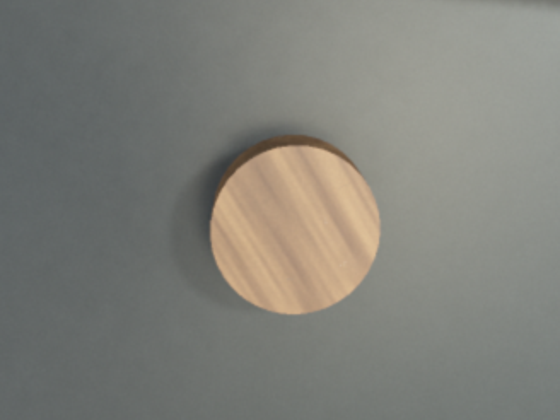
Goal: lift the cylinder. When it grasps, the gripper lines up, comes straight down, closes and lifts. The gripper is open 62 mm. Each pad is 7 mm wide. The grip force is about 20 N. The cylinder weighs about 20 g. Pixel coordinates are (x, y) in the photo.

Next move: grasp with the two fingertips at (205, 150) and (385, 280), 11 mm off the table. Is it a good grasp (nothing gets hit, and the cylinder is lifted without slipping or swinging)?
Yes.
